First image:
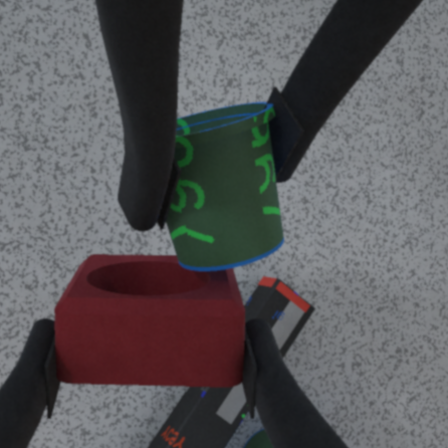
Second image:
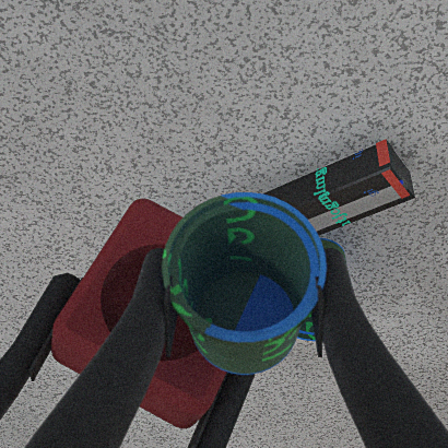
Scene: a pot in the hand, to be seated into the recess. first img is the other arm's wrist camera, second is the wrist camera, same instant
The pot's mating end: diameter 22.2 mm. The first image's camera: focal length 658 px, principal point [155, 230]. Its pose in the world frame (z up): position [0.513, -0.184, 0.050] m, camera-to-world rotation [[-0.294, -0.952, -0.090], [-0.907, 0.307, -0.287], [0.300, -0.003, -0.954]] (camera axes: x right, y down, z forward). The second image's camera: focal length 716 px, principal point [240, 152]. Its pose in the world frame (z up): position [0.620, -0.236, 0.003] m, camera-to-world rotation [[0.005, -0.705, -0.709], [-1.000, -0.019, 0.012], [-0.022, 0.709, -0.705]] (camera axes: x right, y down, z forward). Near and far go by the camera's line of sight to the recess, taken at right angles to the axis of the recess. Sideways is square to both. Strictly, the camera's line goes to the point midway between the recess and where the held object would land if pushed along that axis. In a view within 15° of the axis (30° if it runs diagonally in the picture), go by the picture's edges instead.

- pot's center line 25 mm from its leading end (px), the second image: [244, 267]
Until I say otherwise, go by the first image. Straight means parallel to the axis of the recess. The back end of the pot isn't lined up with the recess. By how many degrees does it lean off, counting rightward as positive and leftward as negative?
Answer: -14°
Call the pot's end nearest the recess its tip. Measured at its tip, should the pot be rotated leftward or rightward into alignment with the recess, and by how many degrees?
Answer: Leftward, 14°
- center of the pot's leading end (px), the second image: [244, 320]
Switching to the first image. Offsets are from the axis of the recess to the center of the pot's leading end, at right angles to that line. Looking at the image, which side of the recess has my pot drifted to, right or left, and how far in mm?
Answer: Right, 17 mm
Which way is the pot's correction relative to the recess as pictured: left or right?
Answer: Left
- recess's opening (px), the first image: [148, 276]
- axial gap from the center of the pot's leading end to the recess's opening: 5 mm
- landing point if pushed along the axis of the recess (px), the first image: [229, 274]
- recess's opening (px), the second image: [162, 300]
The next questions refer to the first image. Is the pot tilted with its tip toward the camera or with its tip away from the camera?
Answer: It's tilted 5° with its tip away from the camera.
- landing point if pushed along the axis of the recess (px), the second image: [238, 328]
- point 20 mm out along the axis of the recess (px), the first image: [148, 180]
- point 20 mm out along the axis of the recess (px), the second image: [179, 261]
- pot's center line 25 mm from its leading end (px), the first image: [203, 131]
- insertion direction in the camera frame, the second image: [-0.24, 0.52, 0.82]
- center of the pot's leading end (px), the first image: [230, 249]
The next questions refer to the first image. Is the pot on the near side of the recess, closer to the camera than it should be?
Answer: No
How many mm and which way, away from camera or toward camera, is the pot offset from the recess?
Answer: 3 mm away from the camera.
